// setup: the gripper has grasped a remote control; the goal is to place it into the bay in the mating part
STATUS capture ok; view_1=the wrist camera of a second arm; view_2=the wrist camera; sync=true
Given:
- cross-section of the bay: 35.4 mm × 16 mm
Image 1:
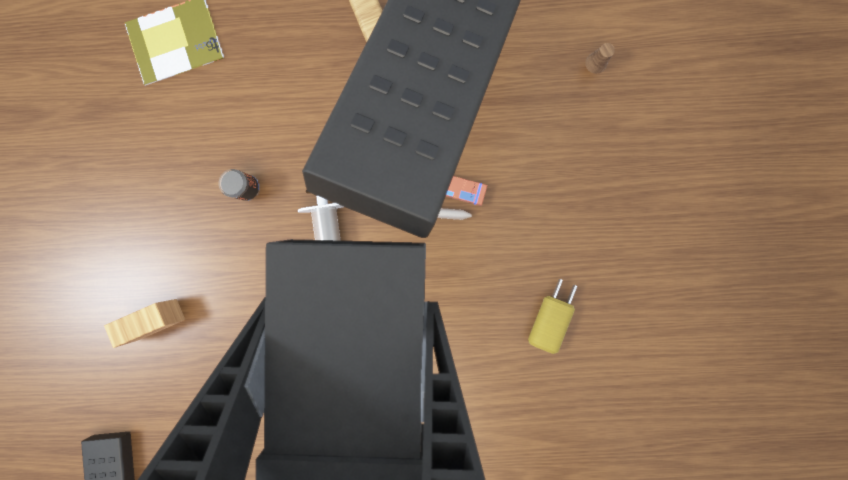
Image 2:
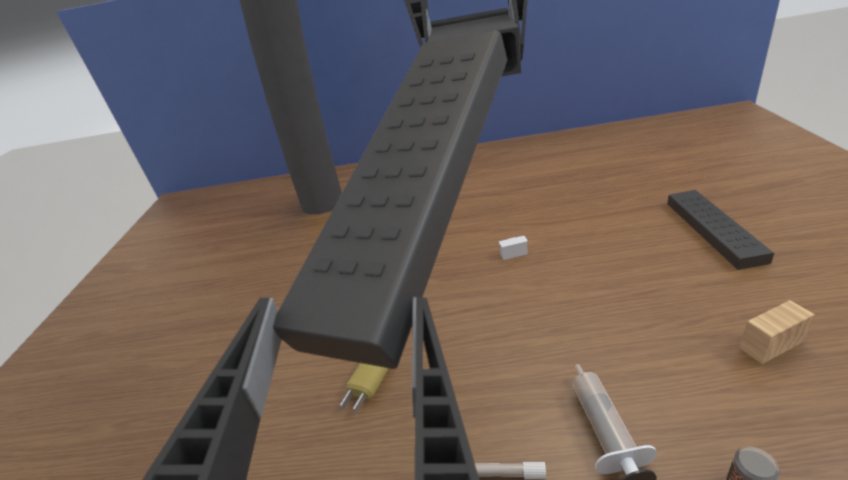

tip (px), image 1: [367, 206]
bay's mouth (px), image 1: [352, 242]
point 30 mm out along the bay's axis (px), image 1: [354, 126]
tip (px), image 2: [463, 53]
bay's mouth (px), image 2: [475, 58]
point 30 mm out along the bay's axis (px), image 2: [478, 72]
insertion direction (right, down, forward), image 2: [0.06, -0.51, 0.86]
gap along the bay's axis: 0.0092 m
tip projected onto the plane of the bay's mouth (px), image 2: [463, 49]
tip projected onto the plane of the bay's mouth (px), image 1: [366, 243]
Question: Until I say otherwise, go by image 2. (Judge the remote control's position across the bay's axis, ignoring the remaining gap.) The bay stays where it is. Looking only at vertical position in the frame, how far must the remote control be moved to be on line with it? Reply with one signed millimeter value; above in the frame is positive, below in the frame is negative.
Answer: -3.4 mm
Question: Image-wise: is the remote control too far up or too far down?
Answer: Too far up
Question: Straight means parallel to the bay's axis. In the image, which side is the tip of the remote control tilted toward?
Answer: Right
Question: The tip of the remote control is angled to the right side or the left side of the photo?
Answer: It is angled to the right side.
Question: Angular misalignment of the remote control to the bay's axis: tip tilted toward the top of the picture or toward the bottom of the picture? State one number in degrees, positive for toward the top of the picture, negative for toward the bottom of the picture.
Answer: +24
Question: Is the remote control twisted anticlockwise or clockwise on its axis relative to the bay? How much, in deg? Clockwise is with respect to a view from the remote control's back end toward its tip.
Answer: 6° anticlockwise
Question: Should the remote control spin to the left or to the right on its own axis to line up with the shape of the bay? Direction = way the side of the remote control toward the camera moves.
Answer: right
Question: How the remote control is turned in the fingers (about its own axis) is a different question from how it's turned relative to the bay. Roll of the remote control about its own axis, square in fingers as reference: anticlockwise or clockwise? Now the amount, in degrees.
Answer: 21° anticlockwise
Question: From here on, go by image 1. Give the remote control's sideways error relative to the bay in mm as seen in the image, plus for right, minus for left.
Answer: +3.7 mm
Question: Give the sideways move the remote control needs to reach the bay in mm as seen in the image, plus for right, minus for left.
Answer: -3.7 mm
